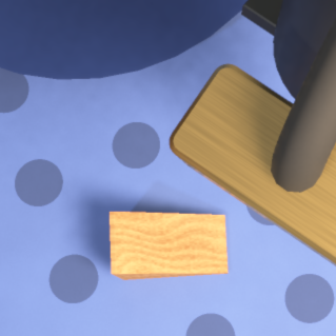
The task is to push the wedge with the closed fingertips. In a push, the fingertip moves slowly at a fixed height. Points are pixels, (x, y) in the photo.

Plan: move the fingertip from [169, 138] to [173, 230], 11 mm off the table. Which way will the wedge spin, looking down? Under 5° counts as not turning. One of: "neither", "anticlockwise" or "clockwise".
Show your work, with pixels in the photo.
In the photo, it goes mostly down.
The center of mass is at [157, 245].
The push's line passes right of the center of mass.
Pushing down, right of the center of mass, turns it clockwise.
Answer: clockwise
